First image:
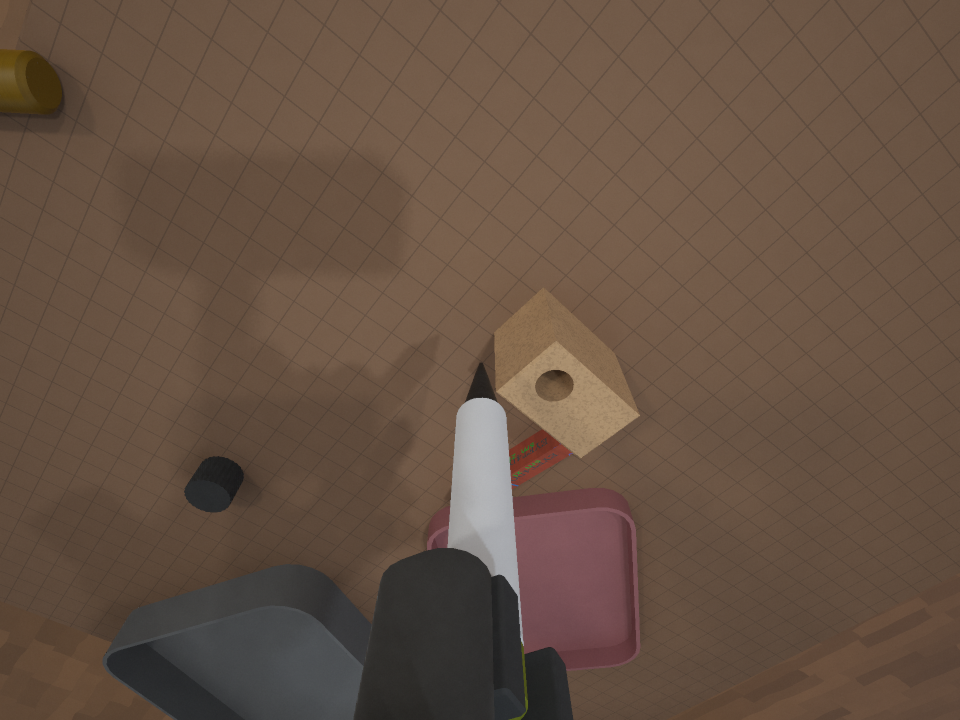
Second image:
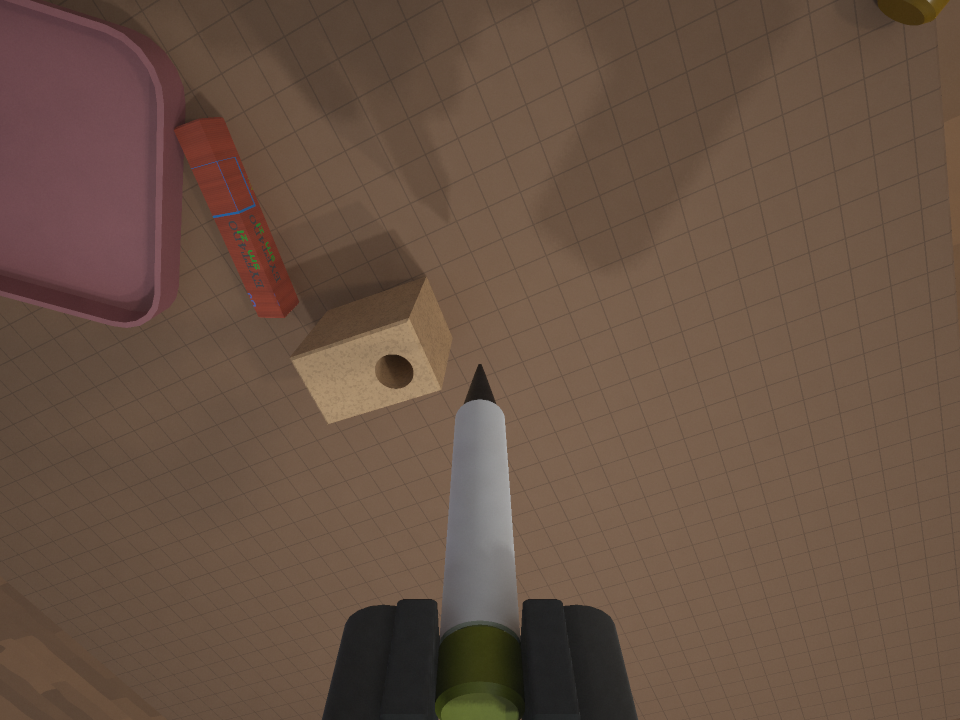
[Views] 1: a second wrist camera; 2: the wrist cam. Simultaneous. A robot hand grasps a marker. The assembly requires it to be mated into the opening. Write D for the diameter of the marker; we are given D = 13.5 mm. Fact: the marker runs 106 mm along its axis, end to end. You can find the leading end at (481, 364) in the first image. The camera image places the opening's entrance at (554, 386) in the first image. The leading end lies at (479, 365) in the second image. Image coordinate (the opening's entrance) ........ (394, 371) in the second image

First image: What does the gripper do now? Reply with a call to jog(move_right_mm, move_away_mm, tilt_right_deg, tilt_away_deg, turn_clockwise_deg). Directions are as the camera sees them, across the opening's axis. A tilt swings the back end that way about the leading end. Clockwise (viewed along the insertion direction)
jog(24.4, 26.2, -1, 3, 0)
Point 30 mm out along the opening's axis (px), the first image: (564, 437)
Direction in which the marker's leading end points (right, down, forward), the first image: [0.00, -0.48, 0.88]
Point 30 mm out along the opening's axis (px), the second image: (376, 415)
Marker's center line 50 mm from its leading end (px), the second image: (479, 467)
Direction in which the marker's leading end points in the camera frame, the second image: [0.00, -0.48, 0.88]
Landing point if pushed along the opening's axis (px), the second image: (482, 337)
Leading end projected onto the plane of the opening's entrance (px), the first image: (481, 332)
